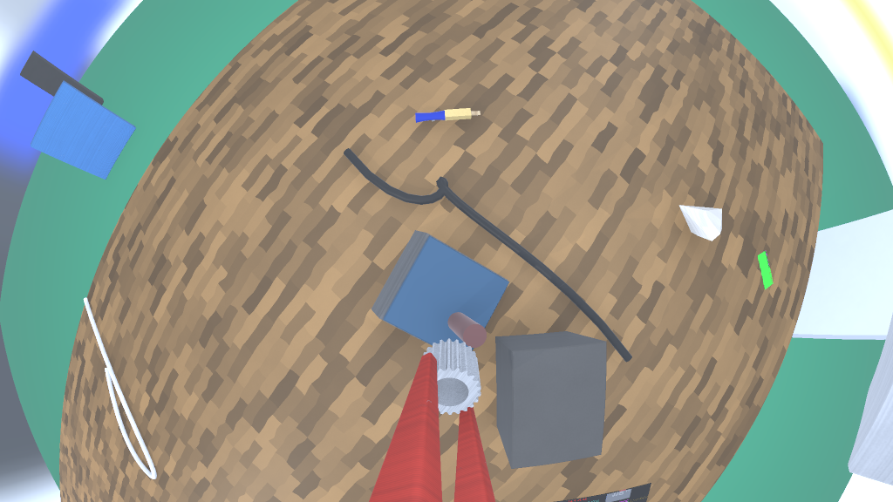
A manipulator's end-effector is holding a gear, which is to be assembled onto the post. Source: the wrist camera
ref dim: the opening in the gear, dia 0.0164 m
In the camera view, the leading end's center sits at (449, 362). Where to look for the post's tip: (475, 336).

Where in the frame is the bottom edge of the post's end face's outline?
(474, 347)
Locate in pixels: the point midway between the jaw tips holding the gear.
(448, 382)
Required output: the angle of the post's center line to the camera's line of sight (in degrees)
21 deg
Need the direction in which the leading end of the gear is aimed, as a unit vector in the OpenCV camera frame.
[0.01, -0.26, 0.97]
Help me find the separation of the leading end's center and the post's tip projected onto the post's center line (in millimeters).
10.7 mm
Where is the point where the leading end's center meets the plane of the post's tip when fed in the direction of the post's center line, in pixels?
(445, 356)
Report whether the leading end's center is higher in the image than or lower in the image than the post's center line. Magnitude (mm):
Lower, 10.1 mm
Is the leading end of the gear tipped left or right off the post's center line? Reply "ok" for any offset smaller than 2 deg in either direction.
Right
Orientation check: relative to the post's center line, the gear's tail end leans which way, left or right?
Left
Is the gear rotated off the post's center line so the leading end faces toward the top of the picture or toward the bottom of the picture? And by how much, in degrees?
Up, 16 deg
